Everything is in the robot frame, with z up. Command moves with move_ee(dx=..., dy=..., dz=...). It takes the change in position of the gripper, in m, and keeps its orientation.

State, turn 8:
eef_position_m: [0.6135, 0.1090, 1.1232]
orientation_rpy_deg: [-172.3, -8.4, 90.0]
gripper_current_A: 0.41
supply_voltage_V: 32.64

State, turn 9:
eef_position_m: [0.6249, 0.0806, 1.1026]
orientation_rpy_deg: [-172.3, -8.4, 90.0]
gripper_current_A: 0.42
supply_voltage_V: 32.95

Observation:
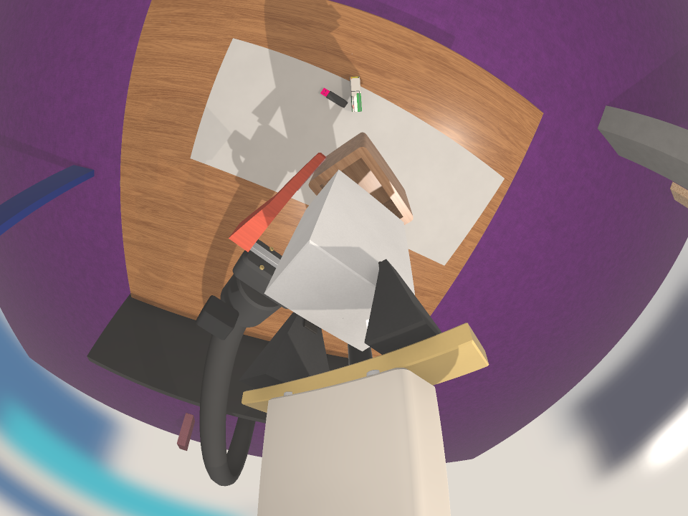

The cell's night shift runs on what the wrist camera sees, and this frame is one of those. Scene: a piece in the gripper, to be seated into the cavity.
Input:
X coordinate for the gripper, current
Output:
0.6249
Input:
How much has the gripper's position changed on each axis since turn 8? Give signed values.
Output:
[0.0114, -0.0284, -0.0206]
